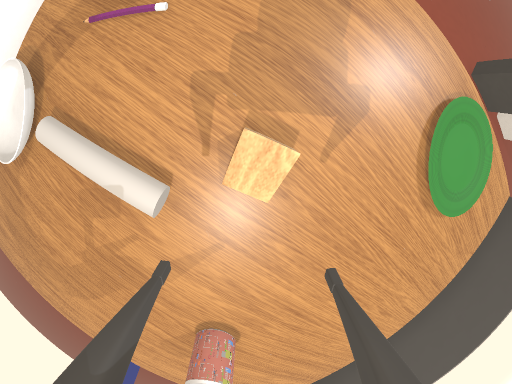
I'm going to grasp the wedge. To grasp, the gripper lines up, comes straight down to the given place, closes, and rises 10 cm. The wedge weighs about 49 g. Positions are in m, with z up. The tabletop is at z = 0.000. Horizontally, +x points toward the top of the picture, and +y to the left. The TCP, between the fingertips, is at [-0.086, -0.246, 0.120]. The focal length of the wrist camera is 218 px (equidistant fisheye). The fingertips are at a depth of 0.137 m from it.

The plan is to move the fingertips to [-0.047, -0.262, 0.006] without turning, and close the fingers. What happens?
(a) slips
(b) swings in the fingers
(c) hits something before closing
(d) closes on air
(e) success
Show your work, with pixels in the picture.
Open fingertips: [216, 171] and [313, 176]
Their height above the table: 0.006 m
Way in: clear.
The fingers overlap it by 0.018 m from their tips.
Width at the pads: 0.058 m
Once gripped, the pads press on it about 10° from head-on.
Weight: about 49 g
Center of mass: [261, 160], 0.015 m horizontally from the middle of where it's gripped
The pads can hold that.
Answer: e

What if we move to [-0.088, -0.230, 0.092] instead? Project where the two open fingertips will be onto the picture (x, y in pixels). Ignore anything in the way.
[164, 245] and [296, 253]

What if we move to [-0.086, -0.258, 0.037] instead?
[209, 216] and [314, 220]
